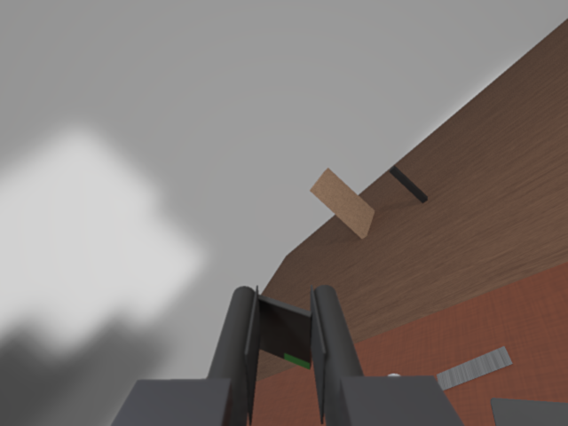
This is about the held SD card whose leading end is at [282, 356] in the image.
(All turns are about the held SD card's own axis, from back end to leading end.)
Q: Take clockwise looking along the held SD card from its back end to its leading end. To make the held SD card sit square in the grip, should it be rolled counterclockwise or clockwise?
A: counterclockwise
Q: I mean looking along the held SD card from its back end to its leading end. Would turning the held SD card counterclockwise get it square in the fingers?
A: yes
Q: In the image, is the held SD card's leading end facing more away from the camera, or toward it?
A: away
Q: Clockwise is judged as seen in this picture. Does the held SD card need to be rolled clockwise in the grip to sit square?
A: no
